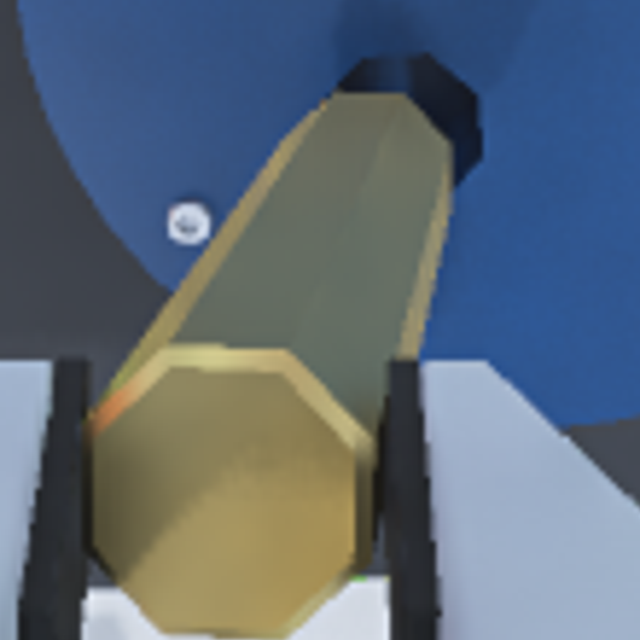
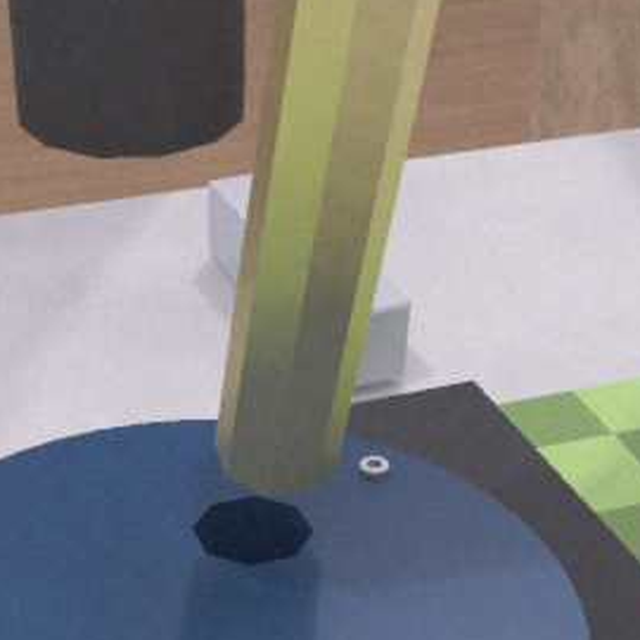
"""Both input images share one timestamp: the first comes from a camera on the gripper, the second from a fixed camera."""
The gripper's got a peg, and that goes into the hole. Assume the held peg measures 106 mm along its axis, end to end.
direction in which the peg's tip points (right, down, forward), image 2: [-0.07, 0.62, 0.78]
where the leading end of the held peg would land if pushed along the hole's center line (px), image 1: (369, 133)

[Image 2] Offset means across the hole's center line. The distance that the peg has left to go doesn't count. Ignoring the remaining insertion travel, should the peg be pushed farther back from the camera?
No.

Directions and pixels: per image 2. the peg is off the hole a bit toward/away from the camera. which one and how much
away, 1 mm
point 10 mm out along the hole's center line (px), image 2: (253, 474)
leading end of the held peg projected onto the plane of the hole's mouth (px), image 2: (273, 525)
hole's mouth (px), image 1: (401, 131)

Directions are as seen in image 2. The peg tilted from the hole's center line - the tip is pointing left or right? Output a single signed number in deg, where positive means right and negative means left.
-6.5

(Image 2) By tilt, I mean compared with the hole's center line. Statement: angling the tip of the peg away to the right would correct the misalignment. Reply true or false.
true
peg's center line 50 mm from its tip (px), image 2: (328, 163)
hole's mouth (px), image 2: (252, 529)
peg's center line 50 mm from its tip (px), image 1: (319, 282)
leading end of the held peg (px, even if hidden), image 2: (275, 459)

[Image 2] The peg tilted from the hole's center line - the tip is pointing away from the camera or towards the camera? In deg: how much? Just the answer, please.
away, 9.7°

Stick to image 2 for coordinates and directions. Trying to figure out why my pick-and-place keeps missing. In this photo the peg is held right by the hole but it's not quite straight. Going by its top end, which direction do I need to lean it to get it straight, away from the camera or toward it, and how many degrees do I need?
Away from the camera, 9.7°
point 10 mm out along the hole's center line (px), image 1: (400, 165)
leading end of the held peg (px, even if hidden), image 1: (367, 173)

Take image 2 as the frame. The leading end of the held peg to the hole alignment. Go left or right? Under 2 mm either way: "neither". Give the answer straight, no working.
left

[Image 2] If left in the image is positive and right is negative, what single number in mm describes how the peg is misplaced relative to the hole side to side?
-3 mm

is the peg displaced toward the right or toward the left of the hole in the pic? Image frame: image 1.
toward the left

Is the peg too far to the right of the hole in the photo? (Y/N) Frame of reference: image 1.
N
